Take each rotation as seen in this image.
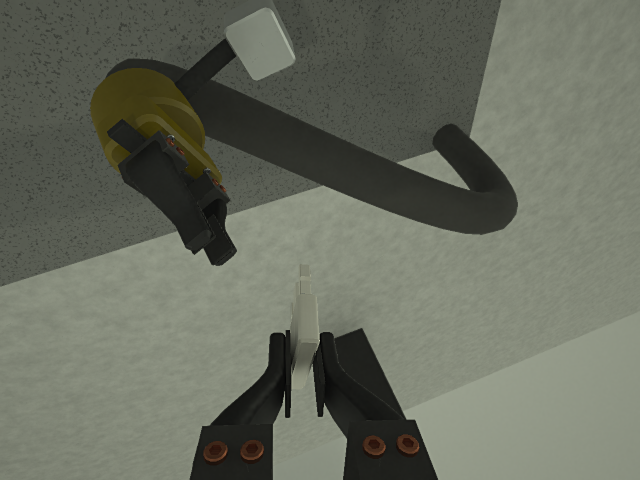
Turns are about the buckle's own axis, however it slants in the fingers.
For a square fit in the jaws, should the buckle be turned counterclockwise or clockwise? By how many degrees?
6° counterclockwise
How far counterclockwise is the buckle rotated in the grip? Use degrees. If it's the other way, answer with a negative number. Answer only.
-6
